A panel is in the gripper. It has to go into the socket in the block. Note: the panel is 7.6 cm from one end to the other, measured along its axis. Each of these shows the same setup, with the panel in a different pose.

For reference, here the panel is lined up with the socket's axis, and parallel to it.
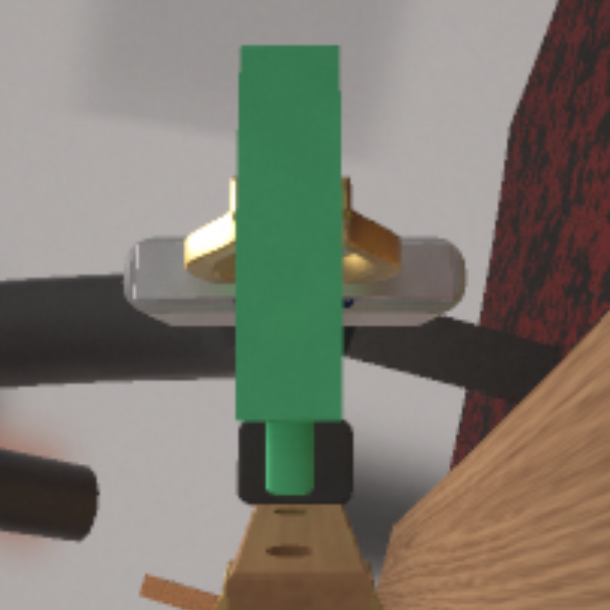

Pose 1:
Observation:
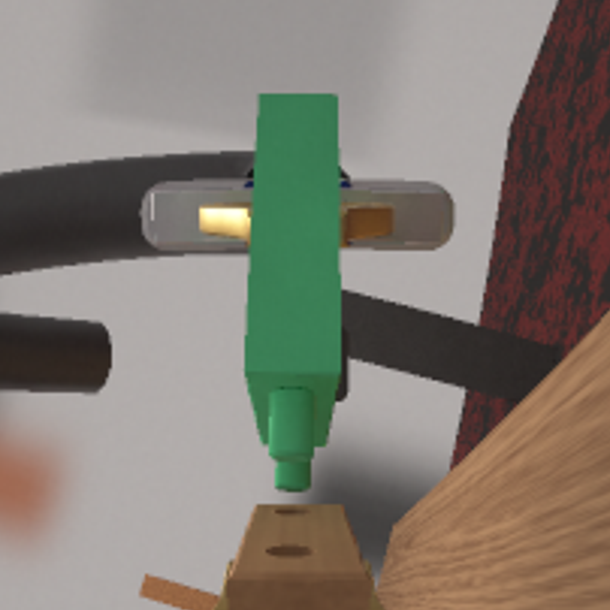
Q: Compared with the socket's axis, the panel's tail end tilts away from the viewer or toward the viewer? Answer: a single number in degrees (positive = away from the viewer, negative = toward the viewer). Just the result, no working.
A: 17

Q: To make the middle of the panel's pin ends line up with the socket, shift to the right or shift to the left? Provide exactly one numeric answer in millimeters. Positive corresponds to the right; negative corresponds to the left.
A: -0.2

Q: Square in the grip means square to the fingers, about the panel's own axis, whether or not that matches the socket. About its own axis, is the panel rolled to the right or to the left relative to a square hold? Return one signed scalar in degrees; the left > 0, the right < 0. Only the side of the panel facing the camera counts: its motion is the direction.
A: 0
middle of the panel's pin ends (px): (292, 476)
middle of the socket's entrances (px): (291, 528)
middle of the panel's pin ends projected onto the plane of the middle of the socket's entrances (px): (292, 522)
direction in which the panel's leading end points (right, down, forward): [-0.02, 0.97, -0.26]

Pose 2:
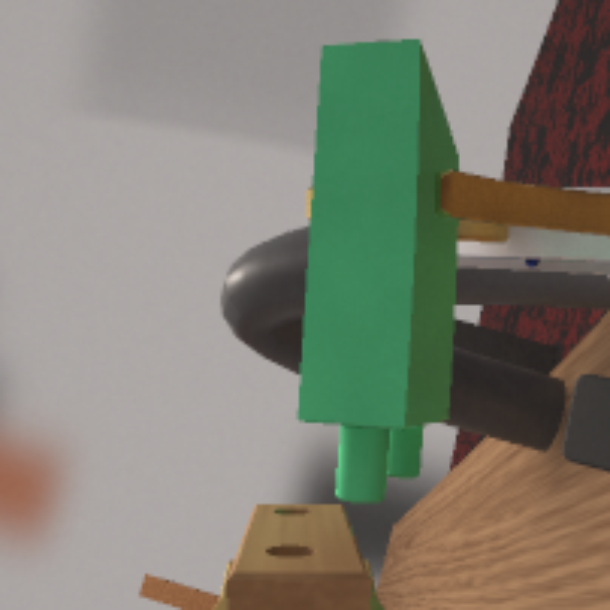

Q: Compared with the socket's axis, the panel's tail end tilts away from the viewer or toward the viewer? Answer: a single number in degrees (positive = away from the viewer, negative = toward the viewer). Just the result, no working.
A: 0

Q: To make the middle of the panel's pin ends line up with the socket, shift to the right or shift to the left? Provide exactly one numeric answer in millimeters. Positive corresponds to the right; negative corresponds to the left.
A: -18.2

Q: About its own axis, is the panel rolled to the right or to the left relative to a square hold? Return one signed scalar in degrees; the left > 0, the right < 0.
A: -31
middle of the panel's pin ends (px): (383, 486)
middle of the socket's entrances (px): (291, 528)
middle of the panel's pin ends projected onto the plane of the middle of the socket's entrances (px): (382, 532)
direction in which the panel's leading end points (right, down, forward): [-0.06, 1.00, 0.04]

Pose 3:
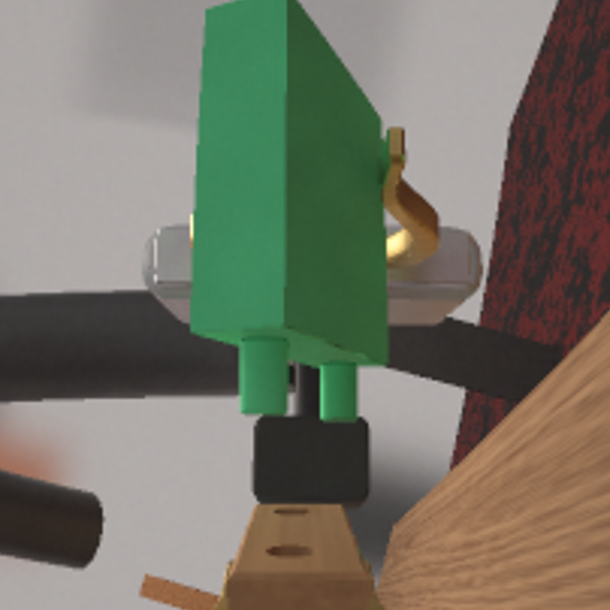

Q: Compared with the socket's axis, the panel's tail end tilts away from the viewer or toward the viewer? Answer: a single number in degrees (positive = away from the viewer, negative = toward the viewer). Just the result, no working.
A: 5

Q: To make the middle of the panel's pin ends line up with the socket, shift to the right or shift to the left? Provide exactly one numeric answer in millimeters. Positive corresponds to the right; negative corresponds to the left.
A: -3.1

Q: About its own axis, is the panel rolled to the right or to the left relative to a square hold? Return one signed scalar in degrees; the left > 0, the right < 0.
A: 23
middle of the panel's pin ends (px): (306, 418)
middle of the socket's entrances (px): (291, 528)
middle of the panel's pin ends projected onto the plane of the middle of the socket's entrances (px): (306, 531)
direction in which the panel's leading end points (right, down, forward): [0.00, 1.00, -0.04]

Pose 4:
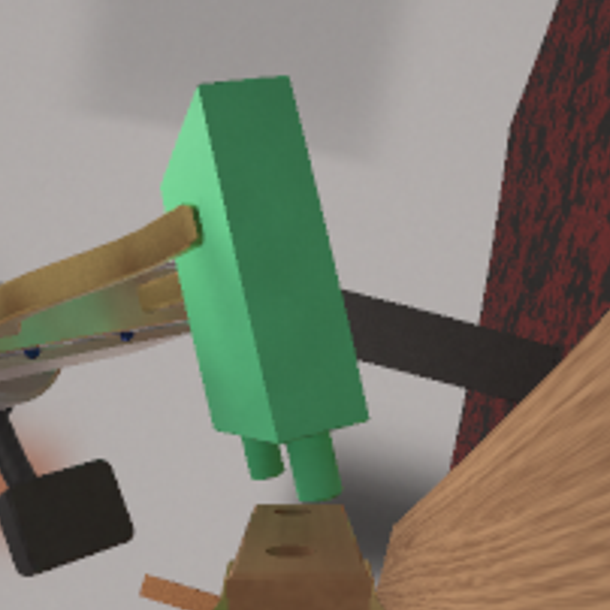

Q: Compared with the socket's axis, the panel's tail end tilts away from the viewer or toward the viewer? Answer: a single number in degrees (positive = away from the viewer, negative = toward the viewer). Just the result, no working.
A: -3

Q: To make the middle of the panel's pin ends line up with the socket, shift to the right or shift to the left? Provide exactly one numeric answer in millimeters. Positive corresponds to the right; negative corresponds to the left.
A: -0.1

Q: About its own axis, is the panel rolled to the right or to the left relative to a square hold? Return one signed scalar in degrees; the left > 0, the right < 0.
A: 27
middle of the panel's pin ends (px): (291, 485)
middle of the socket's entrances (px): (291, 528)
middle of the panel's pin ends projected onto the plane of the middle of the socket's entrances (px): (291, 521)
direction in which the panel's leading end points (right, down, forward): [0.22, 0.97, 0.08]

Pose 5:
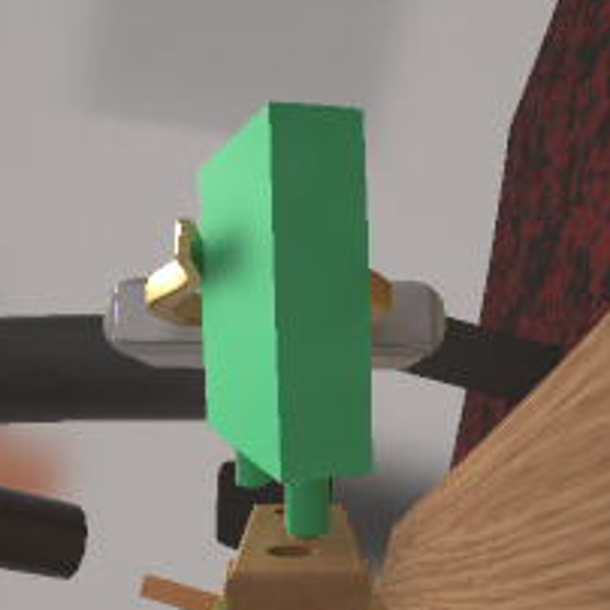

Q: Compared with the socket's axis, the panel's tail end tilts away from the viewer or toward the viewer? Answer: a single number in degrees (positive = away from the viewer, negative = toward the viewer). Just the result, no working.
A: -7

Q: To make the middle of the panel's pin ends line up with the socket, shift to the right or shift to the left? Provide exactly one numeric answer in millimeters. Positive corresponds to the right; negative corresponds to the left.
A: 2.8

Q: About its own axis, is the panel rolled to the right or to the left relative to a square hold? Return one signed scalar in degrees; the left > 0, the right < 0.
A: -20
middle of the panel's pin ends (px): (277, 505)
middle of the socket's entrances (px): (291, 528)
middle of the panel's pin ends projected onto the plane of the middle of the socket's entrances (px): (277, 519)
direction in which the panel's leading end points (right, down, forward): [0.03, 0.99, 0.17]

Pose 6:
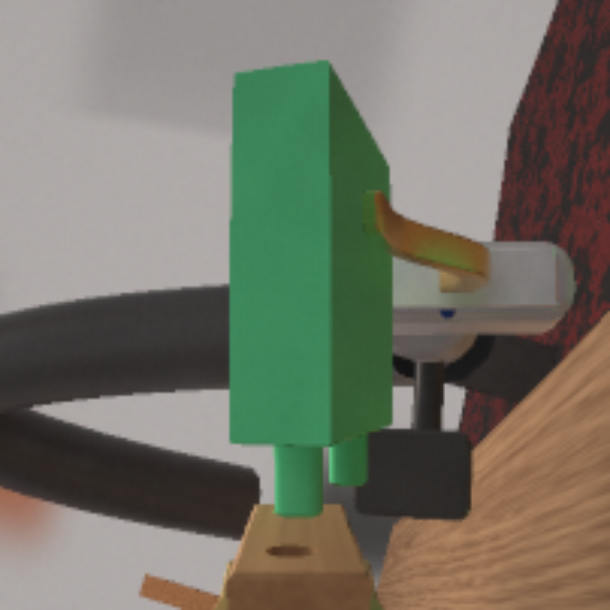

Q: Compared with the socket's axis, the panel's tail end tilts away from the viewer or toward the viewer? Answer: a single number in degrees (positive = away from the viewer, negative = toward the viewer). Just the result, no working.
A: 0

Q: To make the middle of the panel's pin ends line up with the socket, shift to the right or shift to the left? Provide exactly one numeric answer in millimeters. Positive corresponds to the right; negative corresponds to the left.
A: -7.0

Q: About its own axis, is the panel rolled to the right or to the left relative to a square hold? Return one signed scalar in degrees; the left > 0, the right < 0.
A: 0
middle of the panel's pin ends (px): (326, 497)
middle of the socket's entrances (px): (291, 528)
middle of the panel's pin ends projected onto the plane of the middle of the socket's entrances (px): (326, 529)
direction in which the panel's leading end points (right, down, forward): [0.00, 1.00, 0.04]

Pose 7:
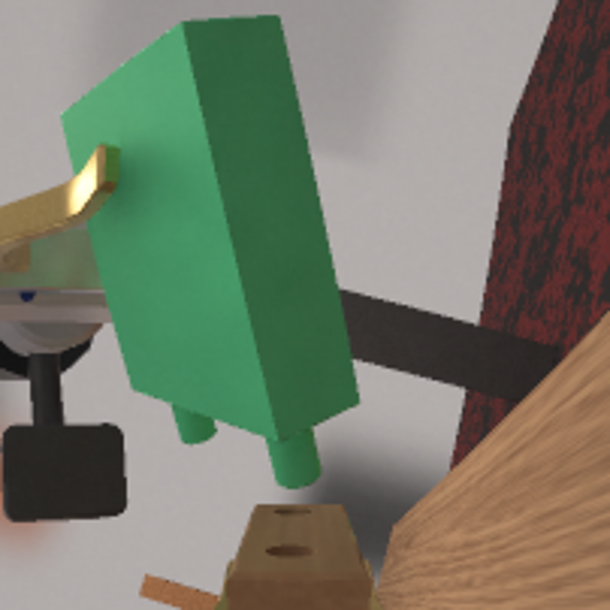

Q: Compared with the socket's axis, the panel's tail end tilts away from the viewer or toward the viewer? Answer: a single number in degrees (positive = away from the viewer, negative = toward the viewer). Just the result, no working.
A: -18

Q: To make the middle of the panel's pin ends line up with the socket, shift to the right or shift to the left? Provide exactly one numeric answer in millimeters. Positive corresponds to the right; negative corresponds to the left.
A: 9.4

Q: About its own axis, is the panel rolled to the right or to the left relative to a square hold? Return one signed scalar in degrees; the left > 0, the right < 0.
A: -8
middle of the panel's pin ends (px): (243, 456)
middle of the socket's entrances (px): (291, 528)
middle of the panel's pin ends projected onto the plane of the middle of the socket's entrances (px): (244, 528)
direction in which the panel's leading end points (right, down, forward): [0.21, 0.92, 0.34]
